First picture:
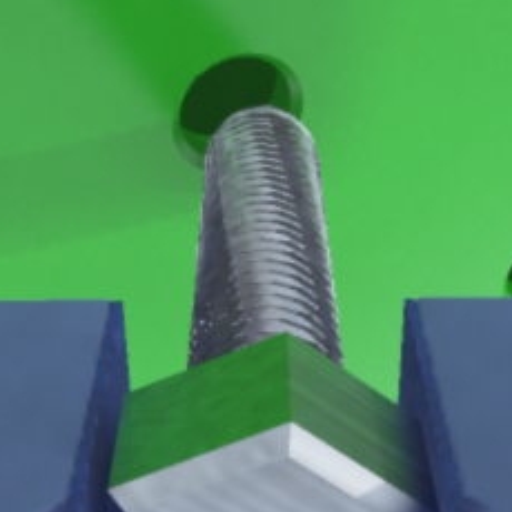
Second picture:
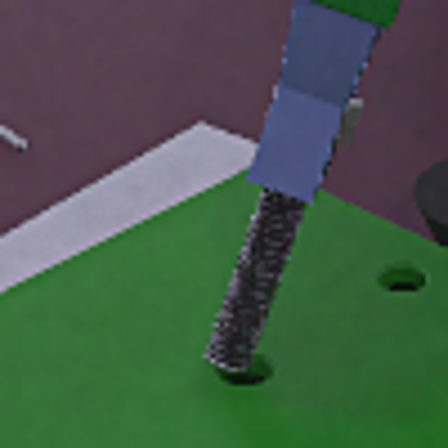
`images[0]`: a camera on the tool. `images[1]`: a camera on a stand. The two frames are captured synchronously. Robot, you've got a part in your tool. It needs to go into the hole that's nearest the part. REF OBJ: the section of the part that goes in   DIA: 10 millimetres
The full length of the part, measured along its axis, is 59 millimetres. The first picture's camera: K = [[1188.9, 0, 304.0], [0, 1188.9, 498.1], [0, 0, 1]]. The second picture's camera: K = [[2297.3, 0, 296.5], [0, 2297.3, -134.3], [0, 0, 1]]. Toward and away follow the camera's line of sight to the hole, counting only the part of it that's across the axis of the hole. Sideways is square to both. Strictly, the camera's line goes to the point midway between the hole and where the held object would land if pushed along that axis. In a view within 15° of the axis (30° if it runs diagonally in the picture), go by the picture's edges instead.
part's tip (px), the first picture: (262, 160)
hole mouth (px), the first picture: (238, 115)
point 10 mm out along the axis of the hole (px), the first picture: (278, 187)
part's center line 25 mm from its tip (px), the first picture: (264, 282)
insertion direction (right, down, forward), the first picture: [-0.35, -0.76, 0.55]
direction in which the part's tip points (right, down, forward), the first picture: [-0.03, -0.58, 0.82]
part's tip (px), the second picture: (226, 363)
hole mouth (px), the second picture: (245, 368)
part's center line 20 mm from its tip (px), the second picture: (259, 270)
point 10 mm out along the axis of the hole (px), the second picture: (243, 326)
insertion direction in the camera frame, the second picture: [0.02, 0.93, 0.36]
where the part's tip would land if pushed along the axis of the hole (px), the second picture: (227, 372)
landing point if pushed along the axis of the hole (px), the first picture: (254, 146)

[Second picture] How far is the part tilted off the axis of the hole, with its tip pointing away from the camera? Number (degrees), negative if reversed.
-16.2

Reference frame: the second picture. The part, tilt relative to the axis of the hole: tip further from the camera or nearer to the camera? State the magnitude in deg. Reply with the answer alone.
16.2 deg nearer

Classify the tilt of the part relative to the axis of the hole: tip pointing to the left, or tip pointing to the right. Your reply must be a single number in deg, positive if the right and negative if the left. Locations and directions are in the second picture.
-21.0

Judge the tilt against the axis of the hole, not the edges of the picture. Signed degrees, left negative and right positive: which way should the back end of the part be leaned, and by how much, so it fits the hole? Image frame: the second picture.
-21.0°

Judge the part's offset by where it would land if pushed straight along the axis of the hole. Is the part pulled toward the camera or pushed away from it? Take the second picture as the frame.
pulled

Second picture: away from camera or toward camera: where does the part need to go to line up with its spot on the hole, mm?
away from camera, 0.9 mm
